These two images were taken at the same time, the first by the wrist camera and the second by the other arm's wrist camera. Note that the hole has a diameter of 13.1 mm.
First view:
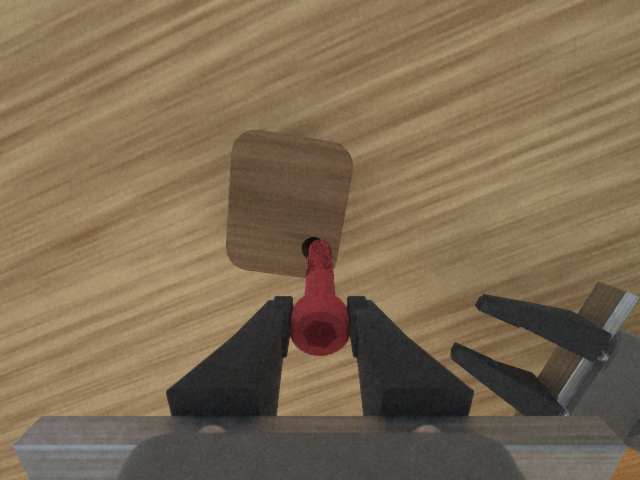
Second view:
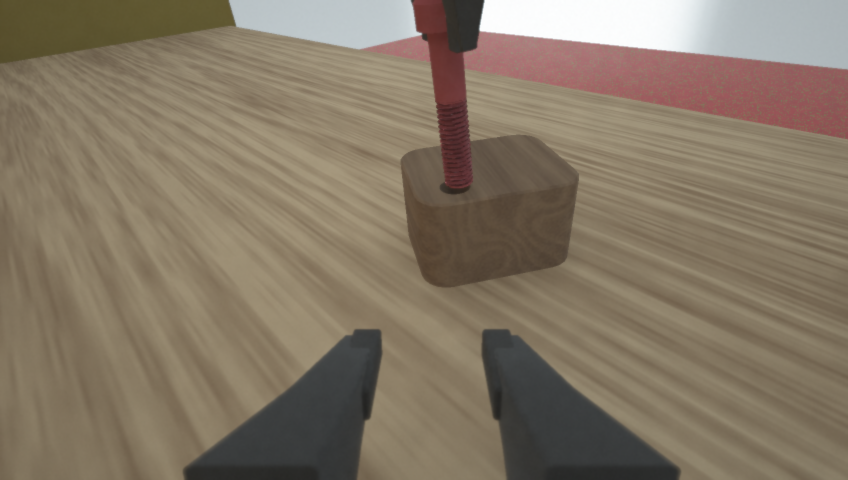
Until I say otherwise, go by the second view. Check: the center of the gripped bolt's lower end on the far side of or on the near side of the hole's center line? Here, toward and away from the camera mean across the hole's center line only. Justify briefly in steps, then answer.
The second view: tip at (459, 181), hole at (454, 186)
The first view: tip at (319, 249), hole at (313, 248)
Let g be the gap along the axis, d the offset away from the second view's camera, and s the offset to the right in the second view
s ≈ 1.9 mm
In the second view it looks 1.9 mm out along the axis: 0.88 g + 0.47 d = 1.9
In the first view it looks 3.3 mm across the axis (right is positive): -0.93 d + 0.37 s = 3.3
Solving: g = 3.7 mm, d = -2.8 mm
Answer: near side

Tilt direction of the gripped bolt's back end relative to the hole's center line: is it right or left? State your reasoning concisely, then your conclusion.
Tip at (459, 181)
50 mm back along its center line: (446, 52)
If it were straight, that would be at (455, 51)
The difference has a component of 9.4 px left
At about 2.91 px/mm, that's 9.4 / 2.91 = 3.2 mm
Its back end leans asin(3.2 / 50) = 4° that way, so its tip points right
Answer: left
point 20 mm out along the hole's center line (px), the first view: (313, 262)
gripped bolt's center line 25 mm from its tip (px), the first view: (319, 271)
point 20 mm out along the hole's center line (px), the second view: (453, 141)
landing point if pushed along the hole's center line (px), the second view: (459, 189)
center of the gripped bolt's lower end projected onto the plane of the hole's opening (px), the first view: (319, 247)

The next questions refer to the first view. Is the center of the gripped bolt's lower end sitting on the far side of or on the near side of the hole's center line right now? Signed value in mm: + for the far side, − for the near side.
-0.6
